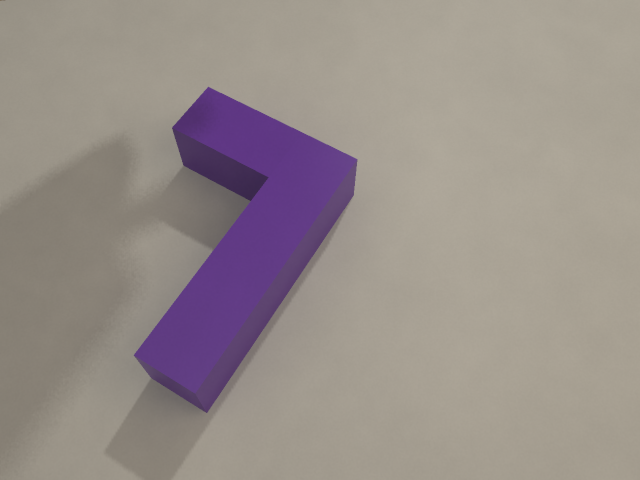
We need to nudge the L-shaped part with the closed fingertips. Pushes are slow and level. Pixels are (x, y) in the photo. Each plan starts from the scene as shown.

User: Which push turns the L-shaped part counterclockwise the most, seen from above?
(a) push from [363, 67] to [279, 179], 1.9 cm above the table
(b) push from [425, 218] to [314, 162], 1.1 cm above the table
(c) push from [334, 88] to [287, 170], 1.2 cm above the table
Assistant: (b)

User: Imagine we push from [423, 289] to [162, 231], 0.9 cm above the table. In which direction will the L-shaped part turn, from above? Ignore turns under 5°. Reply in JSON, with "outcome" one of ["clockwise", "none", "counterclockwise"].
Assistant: {"outcome": "clockwise"}

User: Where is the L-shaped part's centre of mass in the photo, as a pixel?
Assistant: [252, 228]

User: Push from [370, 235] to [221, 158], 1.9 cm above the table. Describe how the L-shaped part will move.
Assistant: It slides, and turns counterclockwise by about 45° (seen from above).

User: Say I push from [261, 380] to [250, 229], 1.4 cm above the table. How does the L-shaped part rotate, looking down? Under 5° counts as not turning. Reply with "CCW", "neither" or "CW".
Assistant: CW

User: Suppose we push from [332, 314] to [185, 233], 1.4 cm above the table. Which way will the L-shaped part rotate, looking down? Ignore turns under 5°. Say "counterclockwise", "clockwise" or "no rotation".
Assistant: clockwise
